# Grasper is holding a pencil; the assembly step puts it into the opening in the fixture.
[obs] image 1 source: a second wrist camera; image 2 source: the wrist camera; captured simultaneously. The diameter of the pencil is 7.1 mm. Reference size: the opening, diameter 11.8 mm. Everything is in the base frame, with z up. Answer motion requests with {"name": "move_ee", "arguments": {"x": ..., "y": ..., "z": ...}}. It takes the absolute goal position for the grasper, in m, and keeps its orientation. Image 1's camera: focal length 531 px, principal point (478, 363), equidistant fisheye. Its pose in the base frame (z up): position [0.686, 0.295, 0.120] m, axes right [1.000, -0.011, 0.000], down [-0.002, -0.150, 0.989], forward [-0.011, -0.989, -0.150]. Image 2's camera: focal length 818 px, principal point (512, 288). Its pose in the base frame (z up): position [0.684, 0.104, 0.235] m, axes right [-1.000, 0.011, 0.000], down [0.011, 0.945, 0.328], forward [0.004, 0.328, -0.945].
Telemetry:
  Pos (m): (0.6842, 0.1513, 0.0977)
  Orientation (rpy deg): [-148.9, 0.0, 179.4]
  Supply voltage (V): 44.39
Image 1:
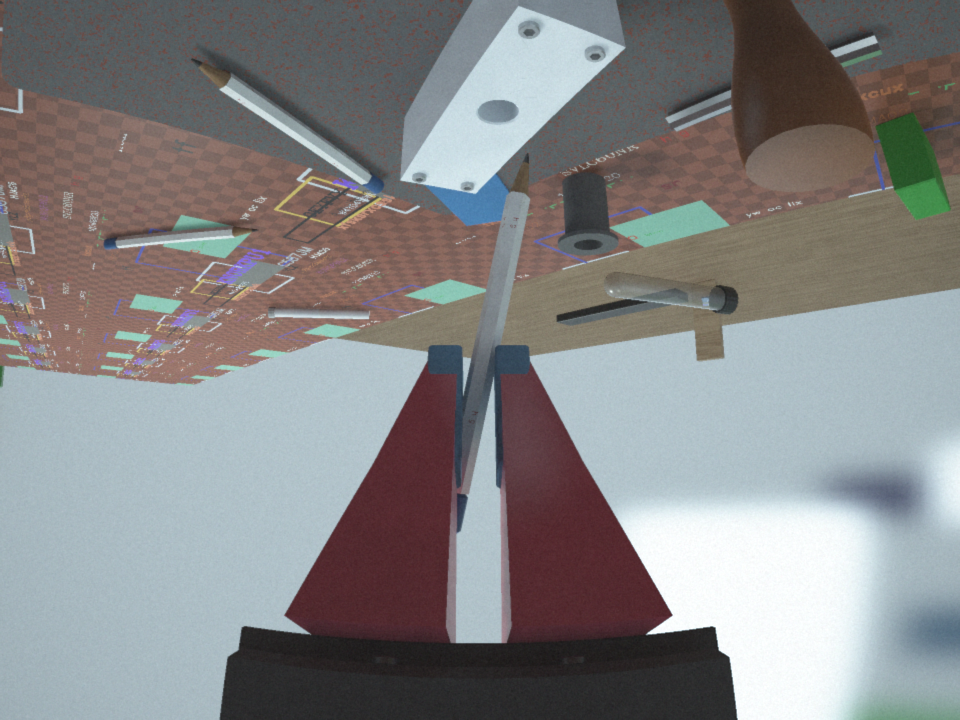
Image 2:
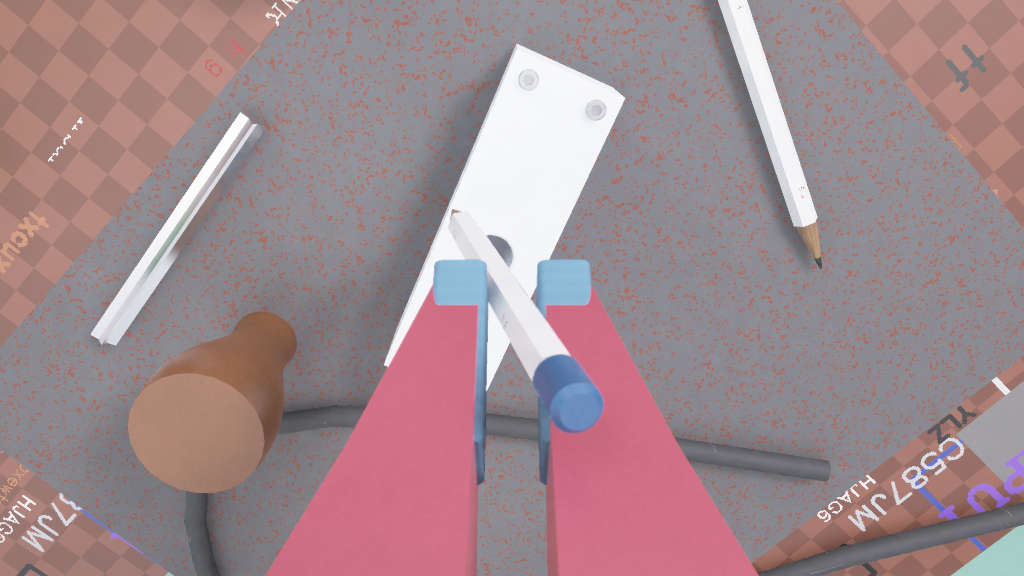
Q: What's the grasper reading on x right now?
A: 0.6842 m
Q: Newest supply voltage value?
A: 44.39 V
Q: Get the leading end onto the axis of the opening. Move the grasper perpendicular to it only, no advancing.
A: {"name": "move_ee", "arguments": {"x": 0.6750, "y": 0.1654, "z": 0.0977}}
